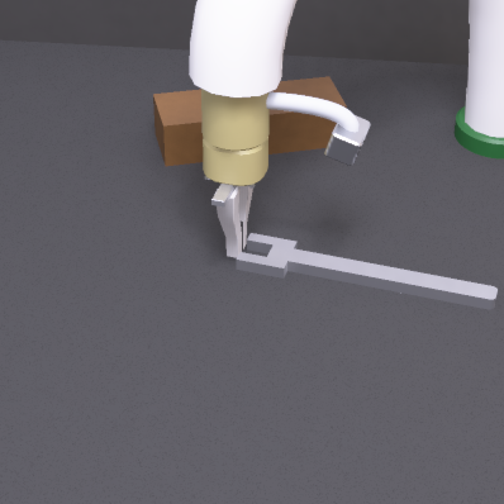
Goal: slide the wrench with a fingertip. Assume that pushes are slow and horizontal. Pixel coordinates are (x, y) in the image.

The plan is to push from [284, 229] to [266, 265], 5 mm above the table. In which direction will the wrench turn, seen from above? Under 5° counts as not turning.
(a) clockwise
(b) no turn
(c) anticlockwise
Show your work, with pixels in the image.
In the image, it goes mostly down.
The center of mass is at [355, 272].
The push's line passes left of the center of mass.
Pushing down, left of the center of mass, turns it counterclockwise.
Answer: c
